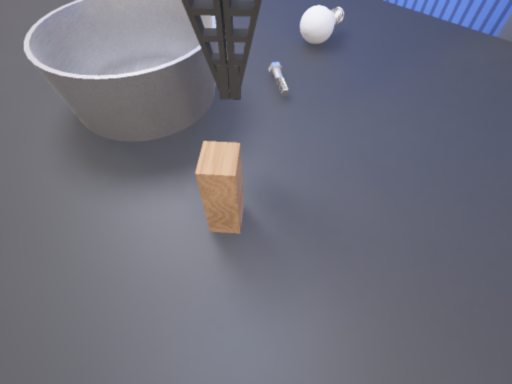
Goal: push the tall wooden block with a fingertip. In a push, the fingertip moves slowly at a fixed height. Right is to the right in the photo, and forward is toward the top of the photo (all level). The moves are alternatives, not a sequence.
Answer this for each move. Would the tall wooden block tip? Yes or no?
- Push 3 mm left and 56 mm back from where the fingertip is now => Yes
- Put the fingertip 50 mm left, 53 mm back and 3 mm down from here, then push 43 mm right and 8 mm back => Yes
